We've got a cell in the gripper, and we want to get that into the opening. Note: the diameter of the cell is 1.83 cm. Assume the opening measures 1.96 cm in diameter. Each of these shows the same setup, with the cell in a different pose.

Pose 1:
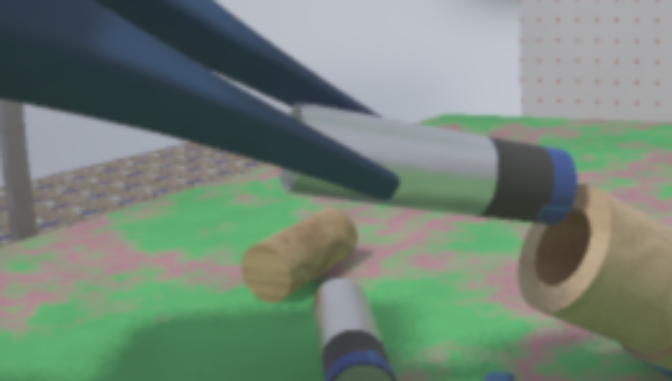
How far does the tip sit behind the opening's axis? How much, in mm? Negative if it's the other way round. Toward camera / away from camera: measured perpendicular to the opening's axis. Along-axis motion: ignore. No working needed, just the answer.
6
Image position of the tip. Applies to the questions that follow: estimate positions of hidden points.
[556, 187]

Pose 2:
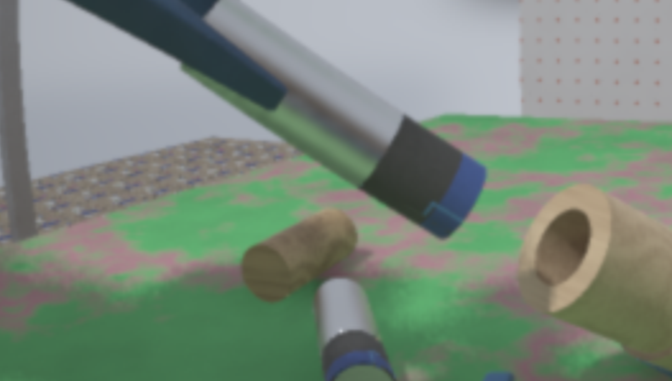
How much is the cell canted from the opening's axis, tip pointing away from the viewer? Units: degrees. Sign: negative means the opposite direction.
-13
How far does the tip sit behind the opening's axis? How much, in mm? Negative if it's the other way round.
-3
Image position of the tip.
[463, 203]

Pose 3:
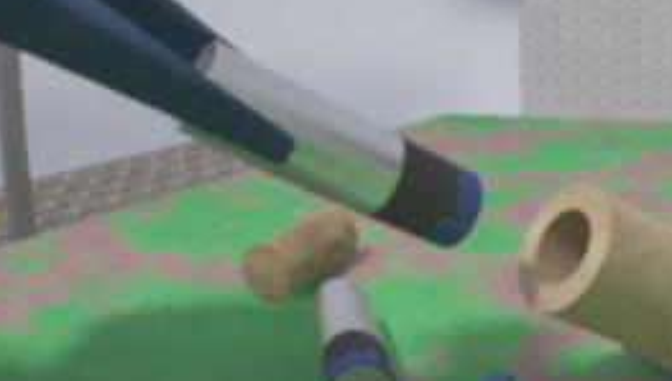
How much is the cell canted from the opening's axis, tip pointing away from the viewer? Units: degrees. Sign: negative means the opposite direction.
4
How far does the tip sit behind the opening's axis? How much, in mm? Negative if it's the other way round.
4
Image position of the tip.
[458, 209]
